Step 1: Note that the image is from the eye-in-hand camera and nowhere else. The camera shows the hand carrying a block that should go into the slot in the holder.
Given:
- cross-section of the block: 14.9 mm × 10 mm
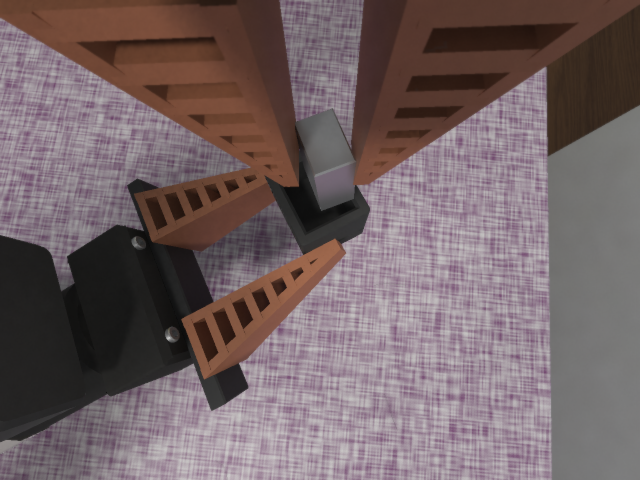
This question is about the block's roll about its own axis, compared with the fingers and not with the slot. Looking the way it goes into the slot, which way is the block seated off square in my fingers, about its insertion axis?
Counterclockwise
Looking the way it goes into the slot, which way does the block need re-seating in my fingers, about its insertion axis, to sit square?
Clockwise
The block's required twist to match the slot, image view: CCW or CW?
CCW
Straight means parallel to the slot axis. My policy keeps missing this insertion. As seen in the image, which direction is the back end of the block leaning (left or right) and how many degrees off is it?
Left, 2 degrees
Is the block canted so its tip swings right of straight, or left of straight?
Right
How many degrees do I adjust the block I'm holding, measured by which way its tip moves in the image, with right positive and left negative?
-2°
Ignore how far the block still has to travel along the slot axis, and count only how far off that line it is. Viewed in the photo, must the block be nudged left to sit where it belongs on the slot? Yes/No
Yes
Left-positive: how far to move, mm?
4 mm
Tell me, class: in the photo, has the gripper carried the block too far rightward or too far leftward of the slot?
It has carried it too far rightward.
